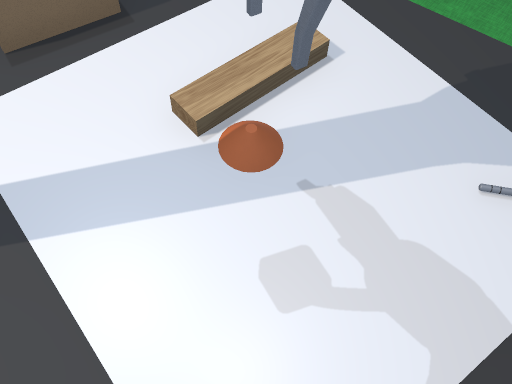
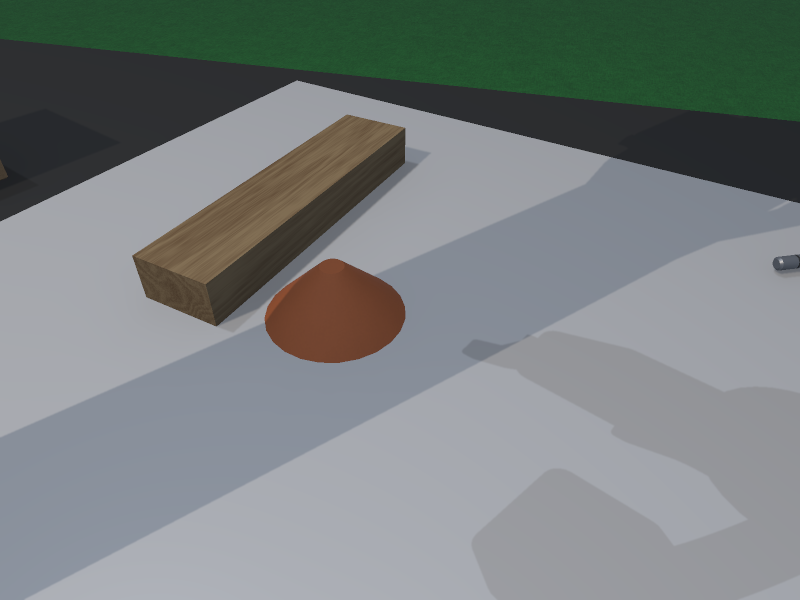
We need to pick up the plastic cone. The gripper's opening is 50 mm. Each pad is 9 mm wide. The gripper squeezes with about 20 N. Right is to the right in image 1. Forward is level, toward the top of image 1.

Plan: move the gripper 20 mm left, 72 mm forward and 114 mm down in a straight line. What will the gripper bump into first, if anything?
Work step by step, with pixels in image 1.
Path of the gripper's tip: (275, 37) to (245, 81)
Height above the table: 144 mm to 30 mm
Nothing is in the way.
Answer: Nothing
